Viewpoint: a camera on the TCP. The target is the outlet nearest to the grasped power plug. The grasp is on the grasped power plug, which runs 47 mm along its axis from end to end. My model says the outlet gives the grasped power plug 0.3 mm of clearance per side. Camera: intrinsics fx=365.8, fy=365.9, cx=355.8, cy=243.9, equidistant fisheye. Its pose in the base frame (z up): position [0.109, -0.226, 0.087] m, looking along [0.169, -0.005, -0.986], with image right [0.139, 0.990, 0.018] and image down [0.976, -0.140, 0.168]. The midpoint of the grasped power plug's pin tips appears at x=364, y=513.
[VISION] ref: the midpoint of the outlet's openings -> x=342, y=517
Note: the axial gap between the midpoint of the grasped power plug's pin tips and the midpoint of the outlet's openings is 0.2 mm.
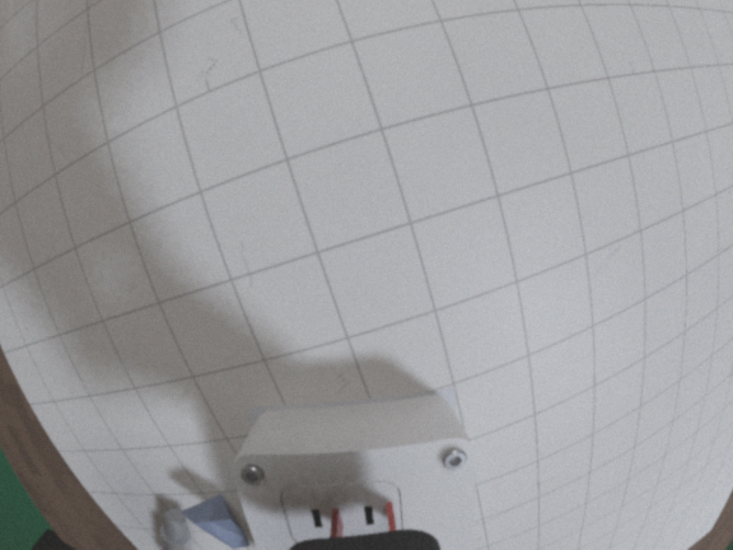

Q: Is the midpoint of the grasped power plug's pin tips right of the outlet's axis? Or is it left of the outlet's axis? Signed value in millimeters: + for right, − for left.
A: 5
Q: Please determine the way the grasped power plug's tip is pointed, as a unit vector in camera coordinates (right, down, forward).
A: [0.00, 0.00, 1.00]
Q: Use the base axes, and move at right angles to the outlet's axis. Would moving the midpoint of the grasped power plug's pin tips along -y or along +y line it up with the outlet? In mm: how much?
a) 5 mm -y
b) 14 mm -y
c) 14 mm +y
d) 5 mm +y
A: a
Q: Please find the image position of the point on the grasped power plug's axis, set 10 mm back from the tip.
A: x=364, y=541
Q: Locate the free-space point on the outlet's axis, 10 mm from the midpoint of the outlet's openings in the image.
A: x=341, y=545
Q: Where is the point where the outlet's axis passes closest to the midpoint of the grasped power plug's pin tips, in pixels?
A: x=342, y=518
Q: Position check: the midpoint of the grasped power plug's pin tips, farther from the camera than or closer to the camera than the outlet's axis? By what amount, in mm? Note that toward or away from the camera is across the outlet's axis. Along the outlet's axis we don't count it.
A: 2 mm closer
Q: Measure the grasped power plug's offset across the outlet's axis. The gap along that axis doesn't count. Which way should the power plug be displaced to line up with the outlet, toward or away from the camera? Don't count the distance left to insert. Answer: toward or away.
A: away
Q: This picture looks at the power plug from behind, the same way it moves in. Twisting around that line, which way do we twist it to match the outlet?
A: Clockwise.
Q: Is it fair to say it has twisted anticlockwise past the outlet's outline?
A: Yes
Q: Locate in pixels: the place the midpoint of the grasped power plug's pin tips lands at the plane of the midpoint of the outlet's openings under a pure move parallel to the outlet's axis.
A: x=364, y=513
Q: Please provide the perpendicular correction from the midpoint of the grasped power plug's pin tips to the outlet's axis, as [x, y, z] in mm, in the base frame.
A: [0.8, -5.3, 0.2]
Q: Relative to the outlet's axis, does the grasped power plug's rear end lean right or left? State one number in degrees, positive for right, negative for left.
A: 0
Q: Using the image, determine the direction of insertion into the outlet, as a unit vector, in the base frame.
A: [0.16, -0.01, -0.99]
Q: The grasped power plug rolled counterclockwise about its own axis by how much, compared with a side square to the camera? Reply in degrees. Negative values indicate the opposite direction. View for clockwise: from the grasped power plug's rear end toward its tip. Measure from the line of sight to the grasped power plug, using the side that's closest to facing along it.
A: 8
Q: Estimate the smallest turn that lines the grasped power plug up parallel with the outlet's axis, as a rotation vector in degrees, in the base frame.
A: [0, 0, 0]
